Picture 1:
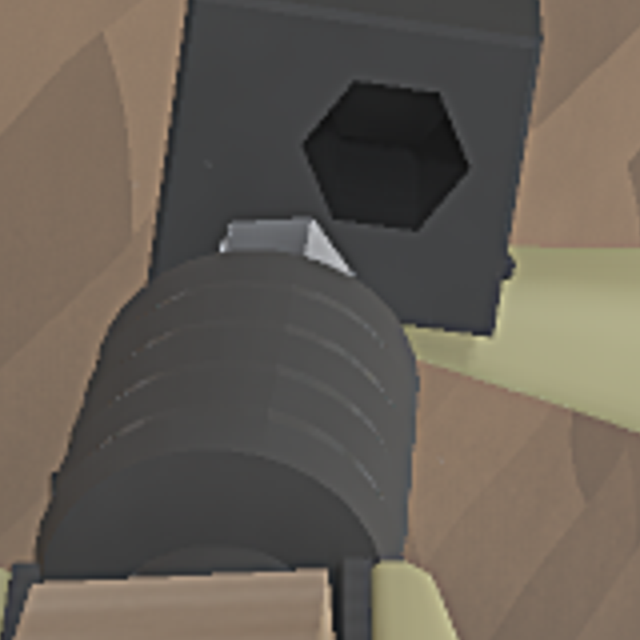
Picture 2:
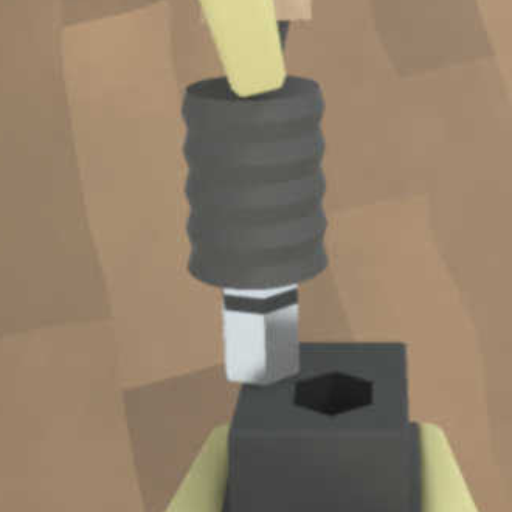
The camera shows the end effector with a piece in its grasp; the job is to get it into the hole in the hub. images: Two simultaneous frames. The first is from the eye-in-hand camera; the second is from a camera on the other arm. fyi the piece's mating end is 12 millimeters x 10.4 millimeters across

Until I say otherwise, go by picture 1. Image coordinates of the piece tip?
(278, 281)
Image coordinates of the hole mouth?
(385, 156)
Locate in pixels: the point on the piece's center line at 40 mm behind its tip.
(217, 572)
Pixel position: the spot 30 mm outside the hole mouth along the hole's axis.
(376, 341)
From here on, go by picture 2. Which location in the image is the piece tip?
(261, 368)
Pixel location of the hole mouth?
(333, 392)
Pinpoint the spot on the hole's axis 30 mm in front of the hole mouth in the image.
(331, 189)
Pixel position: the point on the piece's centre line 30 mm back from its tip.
(255, 171)
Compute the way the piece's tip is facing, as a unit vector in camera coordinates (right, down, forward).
[0.01, 0.99, 0.16]
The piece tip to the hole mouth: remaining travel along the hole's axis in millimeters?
0.4 mm
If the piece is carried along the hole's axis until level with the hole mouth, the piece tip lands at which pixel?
(261, 370)
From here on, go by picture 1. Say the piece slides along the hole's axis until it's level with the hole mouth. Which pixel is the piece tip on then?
(278, 279)
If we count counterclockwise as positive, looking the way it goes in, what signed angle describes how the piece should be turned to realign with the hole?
-13°
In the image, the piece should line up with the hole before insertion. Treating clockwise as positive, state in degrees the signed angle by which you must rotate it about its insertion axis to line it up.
+13°
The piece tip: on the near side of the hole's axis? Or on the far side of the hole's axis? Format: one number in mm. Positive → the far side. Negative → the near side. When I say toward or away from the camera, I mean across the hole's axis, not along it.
10.5
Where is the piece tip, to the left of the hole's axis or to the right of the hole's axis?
Left
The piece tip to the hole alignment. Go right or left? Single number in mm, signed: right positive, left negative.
7.1
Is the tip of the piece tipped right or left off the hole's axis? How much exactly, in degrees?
Right, 2°
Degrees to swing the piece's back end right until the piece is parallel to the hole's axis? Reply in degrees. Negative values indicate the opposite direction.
2
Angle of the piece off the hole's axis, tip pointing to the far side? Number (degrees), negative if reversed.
0
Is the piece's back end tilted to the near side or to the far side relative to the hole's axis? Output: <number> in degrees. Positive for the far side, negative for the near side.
0
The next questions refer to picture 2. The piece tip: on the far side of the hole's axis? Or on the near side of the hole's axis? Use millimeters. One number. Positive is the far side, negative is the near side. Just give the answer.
7.5
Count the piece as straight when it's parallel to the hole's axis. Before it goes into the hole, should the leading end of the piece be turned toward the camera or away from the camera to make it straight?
away
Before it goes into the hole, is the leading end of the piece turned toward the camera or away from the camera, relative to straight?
toward
